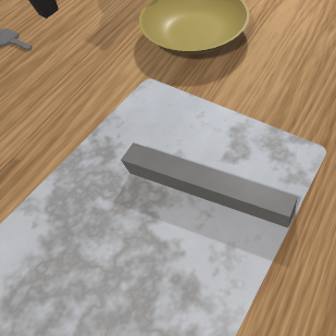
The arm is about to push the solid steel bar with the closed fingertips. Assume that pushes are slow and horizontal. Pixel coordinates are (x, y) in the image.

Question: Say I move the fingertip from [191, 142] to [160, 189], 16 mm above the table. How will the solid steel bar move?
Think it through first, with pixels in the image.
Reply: In the image, it goes mostly down.
The center of mass is at [208, 184].
The push's line passes left of the center of mass.
Pushing down, left of the center of mass, turns it counterclockwise.
Answer: It slides, and turns counterclockwise by about 25° (seen from above).
